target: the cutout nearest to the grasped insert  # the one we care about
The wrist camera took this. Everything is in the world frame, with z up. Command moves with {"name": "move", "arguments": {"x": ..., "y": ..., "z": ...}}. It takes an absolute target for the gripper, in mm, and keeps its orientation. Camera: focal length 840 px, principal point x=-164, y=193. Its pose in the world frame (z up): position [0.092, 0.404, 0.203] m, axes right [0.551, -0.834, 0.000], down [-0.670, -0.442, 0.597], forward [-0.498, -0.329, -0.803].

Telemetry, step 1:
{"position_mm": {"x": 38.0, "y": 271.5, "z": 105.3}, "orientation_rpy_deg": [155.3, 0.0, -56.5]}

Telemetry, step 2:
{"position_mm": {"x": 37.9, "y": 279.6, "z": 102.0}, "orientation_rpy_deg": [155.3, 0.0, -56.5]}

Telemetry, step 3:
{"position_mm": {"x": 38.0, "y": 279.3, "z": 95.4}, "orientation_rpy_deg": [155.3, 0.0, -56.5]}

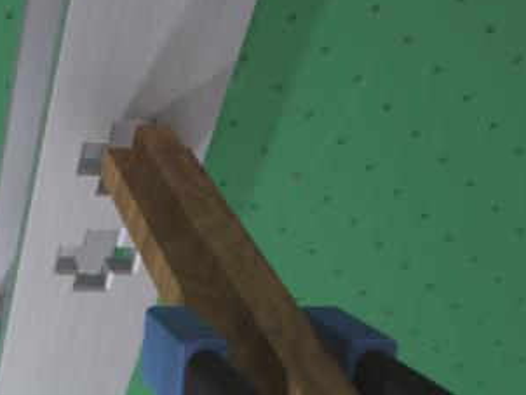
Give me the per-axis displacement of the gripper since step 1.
{"x": 0.0, "y": 7.8, "z": -9.9}
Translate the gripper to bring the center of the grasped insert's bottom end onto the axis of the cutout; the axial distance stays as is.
{"name": "move", "arguments": {"x": 35.8, "y": 283.2, "z": 95.4}}
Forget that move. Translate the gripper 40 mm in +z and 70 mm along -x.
{"name": "move", "arguments": {"x": -32.0, "y": 279.3, "z": 135.4}}
